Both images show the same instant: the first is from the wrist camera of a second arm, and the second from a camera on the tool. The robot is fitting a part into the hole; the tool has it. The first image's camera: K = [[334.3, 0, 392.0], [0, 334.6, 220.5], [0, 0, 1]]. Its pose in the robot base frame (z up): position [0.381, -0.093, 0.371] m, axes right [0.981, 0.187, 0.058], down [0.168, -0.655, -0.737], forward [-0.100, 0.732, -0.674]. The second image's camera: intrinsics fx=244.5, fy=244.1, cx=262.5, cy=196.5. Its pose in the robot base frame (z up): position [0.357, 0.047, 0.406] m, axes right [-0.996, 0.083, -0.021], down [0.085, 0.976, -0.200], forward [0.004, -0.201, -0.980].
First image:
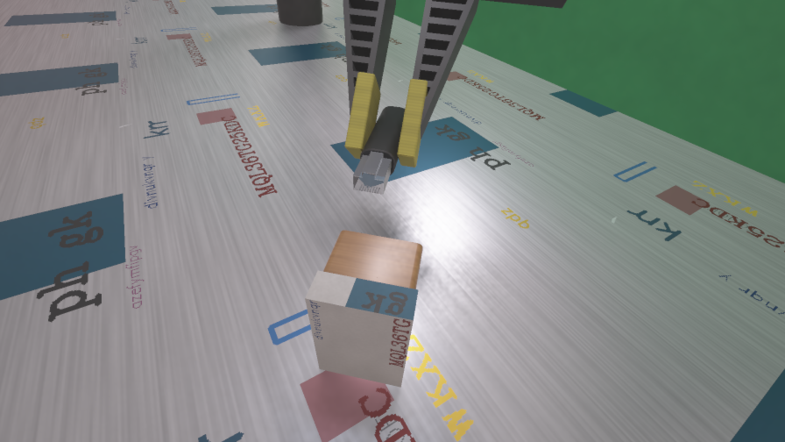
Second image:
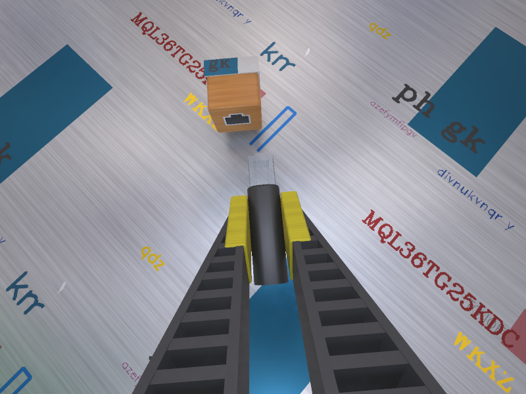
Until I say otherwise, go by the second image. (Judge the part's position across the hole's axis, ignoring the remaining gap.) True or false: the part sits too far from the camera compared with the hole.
False

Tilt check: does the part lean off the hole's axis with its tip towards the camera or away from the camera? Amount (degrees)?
0.3° away

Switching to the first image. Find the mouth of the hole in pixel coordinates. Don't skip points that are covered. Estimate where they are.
(380, 262)

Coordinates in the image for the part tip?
(368, 185)

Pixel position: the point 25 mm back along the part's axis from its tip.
(382, 151)

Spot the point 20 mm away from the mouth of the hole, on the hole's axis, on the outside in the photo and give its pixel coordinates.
(391, 223)

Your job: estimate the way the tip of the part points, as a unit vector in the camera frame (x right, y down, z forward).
[-0.19, 0.66, -0.73]

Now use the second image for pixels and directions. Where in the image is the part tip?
(260, 157)

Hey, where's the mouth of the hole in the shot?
(237, 120)

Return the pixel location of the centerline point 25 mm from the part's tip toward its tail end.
(264, 209)

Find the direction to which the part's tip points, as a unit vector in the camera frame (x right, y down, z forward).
[-0.08, -0.97, 0.21]

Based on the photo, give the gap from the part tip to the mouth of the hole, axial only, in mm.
26

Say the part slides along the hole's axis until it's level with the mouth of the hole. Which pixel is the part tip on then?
(256, 106)

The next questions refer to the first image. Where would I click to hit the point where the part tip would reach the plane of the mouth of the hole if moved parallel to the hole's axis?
(348, 233)
